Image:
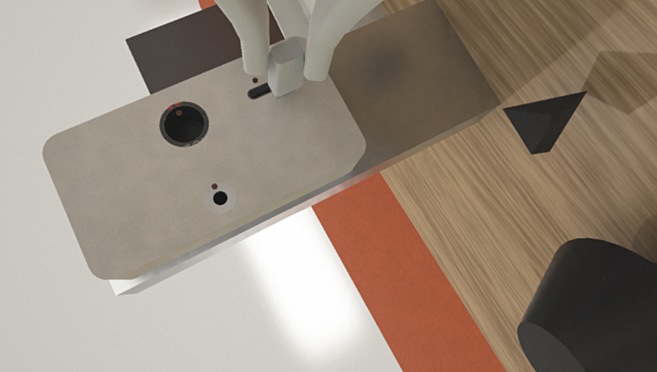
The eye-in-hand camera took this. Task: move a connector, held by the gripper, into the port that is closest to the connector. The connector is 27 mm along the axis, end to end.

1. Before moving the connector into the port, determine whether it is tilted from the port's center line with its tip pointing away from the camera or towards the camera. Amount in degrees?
0°
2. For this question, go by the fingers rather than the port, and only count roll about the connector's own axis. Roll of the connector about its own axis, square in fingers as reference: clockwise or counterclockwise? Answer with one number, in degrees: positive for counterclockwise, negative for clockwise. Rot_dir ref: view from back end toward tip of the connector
30
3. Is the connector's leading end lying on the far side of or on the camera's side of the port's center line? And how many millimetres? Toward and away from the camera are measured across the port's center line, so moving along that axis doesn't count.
Camera's side, 0.9 mm
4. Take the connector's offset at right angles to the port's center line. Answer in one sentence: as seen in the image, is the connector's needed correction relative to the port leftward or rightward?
Its needed correction is leftward.
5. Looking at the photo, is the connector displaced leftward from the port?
No
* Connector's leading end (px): (284, 92)
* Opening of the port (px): (260, 90)
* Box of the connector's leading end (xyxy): [273, 86, 295, 99]
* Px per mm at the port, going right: 2.8
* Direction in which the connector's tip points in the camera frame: [-0.10, 0.23, 0.97]
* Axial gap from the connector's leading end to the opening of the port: 0.8 mm
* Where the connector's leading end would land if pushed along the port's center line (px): (284, 93)
